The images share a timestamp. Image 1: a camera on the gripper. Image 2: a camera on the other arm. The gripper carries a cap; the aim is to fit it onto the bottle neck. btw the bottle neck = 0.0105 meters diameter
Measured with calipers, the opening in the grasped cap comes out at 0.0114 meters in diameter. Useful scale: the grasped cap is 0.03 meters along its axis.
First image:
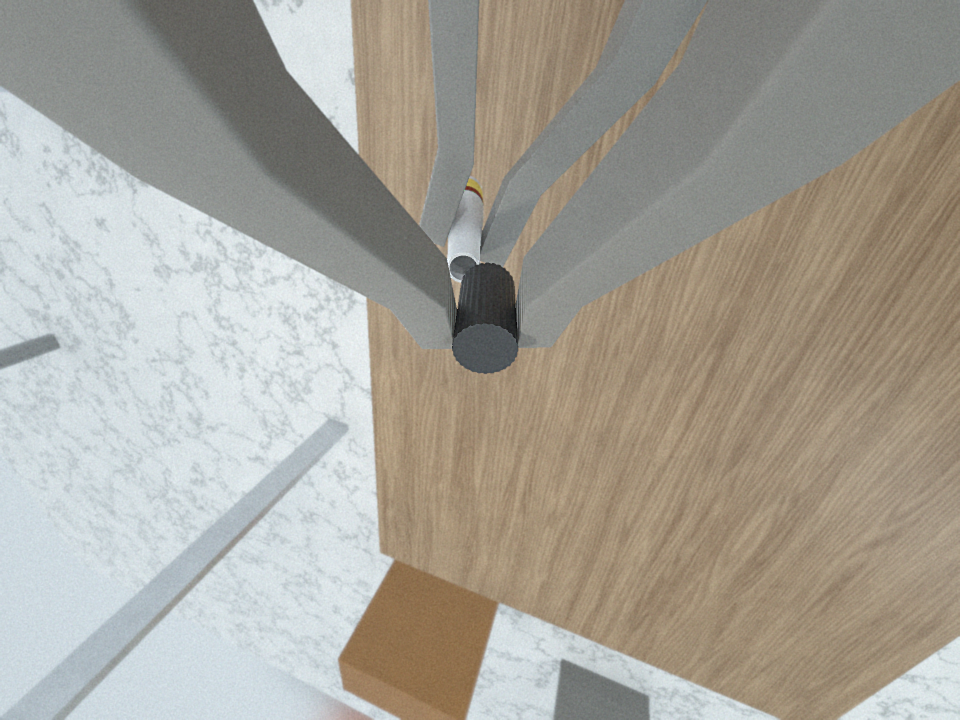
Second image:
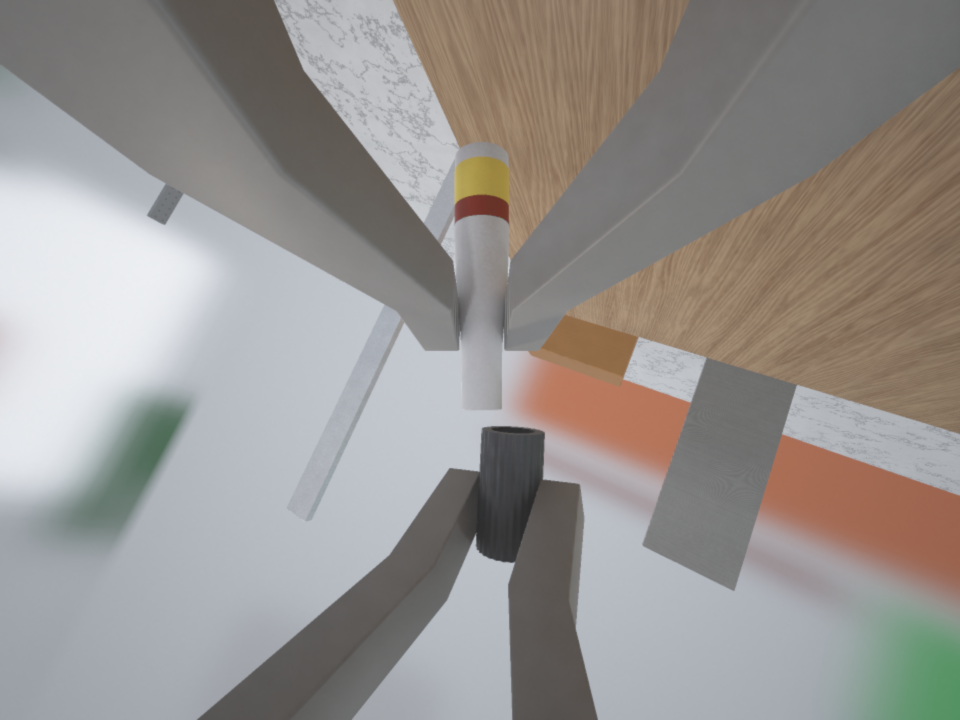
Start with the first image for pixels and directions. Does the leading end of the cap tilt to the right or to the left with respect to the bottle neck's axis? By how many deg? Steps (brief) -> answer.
Leading end at (487, 286)
20 mm back along its center line: (486, 326)
If it were straight, that would be at (490, 326)
The difference has a component of 4.2 px to the left
At about 3.76 px/mm, that's 4.2 / 3.76 = 1.1 mm
Its tail end leans asin(1.1 / 20) = 3° that way, so its leading end points to the right
So: 3° right
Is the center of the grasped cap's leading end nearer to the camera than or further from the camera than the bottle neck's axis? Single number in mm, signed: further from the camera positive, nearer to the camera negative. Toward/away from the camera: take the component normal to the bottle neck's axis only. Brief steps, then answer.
The first image: leading end at (487, 286), bottle neck at (463, 268)
The second image: leading end at (513, 430), bottle neck at (481, 409)
Let g be the gap along the axis, d the offset away from the first image's camera, and s the offset to the right in the first image
s ≈ 7.3 mm
In the first image it looks 5.2 mm out along the axis: 0.48 g + 0.88 d - 0.06 s = 5.2
In the second image it looks 5.3 mm out along the axis: 1.0 g - 0.05 d + 0.02 s = 5.3
Solving: g = 5.3 mm, d = 3.5 mm
So: 3.5
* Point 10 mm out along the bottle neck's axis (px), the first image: (463, 285)
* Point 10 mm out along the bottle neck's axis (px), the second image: (481, 448)
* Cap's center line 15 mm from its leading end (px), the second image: (510, 488)
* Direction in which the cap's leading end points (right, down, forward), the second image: [0.05, -1.00, 0.07]
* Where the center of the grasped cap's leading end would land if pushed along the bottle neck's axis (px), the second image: (512, 409)
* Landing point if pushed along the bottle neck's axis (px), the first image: (487, 277)
